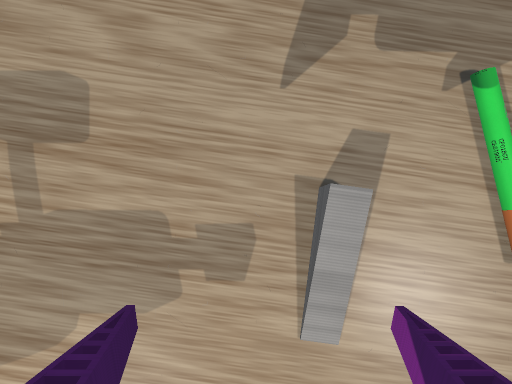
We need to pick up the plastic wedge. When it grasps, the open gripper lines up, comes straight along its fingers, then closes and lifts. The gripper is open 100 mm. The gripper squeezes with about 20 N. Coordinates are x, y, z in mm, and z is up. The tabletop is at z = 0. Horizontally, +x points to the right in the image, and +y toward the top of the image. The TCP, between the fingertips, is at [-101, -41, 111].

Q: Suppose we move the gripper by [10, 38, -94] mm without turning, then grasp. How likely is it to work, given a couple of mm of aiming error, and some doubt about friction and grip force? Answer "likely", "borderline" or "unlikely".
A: unlikely
